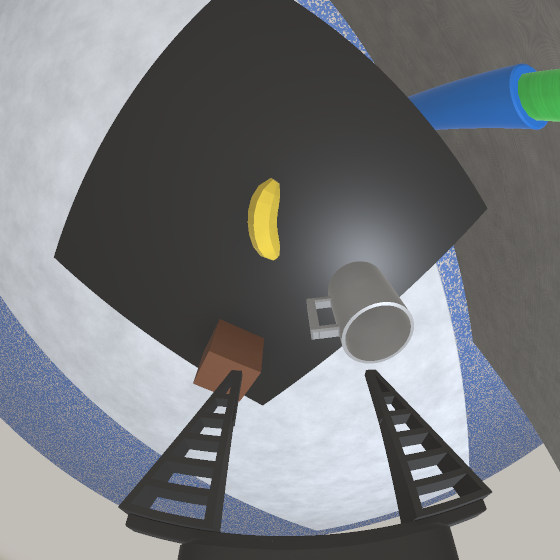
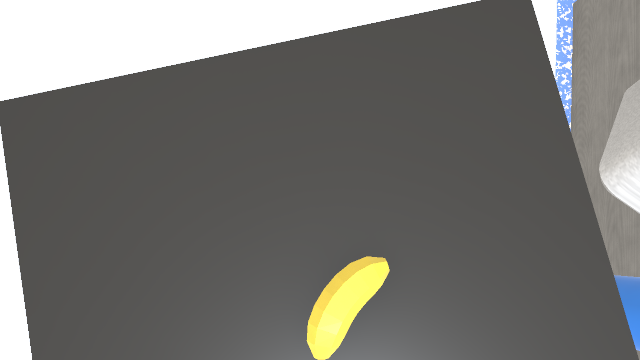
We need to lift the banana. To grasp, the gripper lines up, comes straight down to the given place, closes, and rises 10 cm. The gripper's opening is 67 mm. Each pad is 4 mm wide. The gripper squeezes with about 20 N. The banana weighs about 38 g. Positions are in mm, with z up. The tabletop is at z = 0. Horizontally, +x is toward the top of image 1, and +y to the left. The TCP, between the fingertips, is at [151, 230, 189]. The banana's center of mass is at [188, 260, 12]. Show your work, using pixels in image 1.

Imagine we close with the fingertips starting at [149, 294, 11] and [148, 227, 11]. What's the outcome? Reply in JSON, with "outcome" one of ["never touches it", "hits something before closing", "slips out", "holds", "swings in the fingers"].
Open fingertips: [235, 256] and [296, 257]
Their height above the table: 11 mm
Way in: clear.
The fingers overlap it by 7 mm from their tips.
They meet a corner or a slope.
That's too steep for friction to hold.
Answer: {"outcome": "slips out"}
